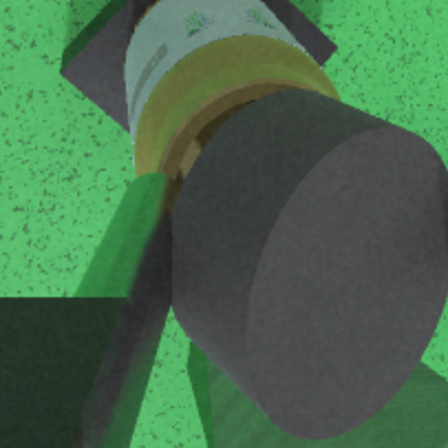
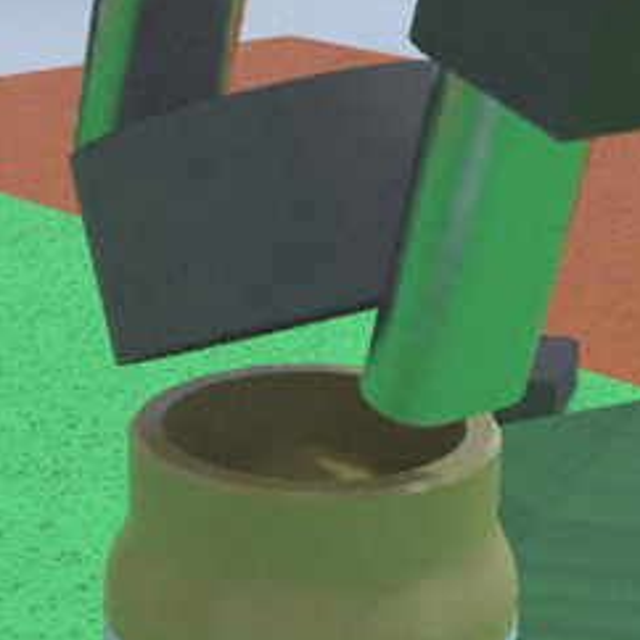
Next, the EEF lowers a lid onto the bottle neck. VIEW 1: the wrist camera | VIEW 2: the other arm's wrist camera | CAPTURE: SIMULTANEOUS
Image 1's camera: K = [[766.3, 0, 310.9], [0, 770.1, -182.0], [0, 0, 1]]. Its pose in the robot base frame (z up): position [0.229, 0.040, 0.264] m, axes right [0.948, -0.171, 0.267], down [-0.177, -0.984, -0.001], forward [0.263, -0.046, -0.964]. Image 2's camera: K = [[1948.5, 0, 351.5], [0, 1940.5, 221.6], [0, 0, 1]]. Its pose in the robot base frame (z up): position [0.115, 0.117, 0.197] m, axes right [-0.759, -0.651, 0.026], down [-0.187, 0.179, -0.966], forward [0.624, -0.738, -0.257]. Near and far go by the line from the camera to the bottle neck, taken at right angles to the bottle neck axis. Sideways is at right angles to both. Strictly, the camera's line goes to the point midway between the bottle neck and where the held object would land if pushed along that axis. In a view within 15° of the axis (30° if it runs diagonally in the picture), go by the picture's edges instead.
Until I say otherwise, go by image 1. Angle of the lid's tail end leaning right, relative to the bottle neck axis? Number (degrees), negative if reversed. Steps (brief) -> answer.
Leading end at [275, 217]
20 mm back along its center line: [352, 268]
If it were straight, that would be at [304, 284]
The difference has a component of 50.8 px right
At about 6.77 px/mm, that's 50.8 / 6.77 = 7.5 mm
Its tail end leans asin(7.5 / 20) = 22° that way, so its leading end points left
Answer: 22

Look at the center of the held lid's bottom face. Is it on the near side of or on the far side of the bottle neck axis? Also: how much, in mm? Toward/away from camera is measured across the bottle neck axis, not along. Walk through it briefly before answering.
Image 1: leading end at [275, 217], bottle neck at [262, 186]
Image 2: leading end at [317, 318], bottle neck at [314, 421]
Let g be the gap along the axis, d the offset away from image 1's camera, and s the offset to the right in image 1
s ≈ -0.1 mm
In image 1 it looks 5.5 mm out along the axis: 0.47 g + 0.88 d = 5.5
In image 2 it looks 11.1 mm out along the axis: 0.93 g + 0.31 d + 0.17 s = 11.1
Solving: g = 12.0 mm, d = -0.2 mm
Answer: 0.2 mm to the near side
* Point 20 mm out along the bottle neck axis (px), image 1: [287, 242]
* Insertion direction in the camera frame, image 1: [-0.27, 0.00, 0.96]
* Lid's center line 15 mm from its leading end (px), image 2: [284, 183]
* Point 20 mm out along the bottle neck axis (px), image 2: [318, 245]
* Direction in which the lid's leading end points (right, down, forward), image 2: [0.23, 0.97, -0.07]
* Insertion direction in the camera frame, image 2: [-0.03, 0.97, 0.26]
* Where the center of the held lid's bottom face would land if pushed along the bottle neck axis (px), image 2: [314, 422]
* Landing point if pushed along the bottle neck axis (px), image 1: [261, 186]

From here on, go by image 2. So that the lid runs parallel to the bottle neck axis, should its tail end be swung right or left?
Right

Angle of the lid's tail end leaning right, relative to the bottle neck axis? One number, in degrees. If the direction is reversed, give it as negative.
-15
